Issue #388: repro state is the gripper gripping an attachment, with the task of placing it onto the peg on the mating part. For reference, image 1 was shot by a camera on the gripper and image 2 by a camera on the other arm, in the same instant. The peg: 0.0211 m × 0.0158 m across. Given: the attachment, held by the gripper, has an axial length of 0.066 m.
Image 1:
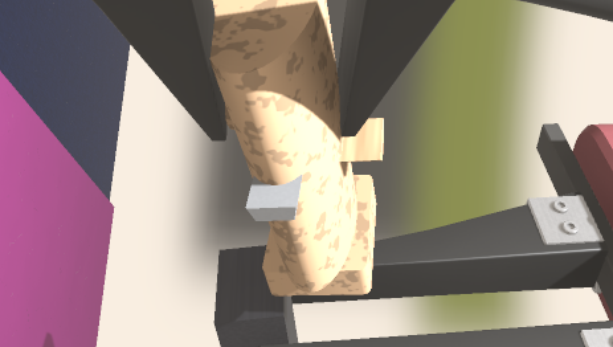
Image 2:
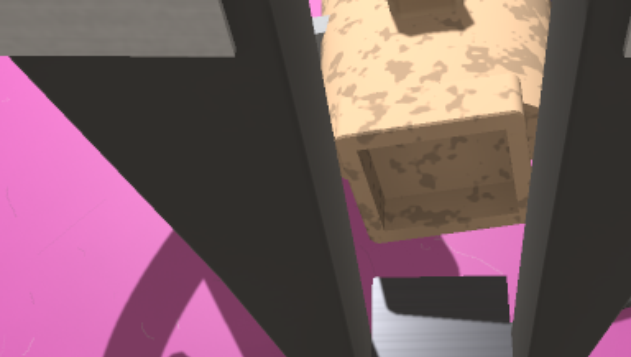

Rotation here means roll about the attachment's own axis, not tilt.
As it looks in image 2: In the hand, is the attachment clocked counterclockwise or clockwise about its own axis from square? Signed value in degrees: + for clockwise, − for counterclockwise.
-10
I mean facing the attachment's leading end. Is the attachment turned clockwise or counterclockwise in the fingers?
counterclockwise
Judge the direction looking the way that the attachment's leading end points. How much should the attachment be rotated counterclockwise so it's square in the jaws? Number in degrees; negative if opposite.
+10
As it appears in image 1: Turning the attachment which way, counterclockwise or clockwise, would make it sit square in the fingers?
counterclockwise
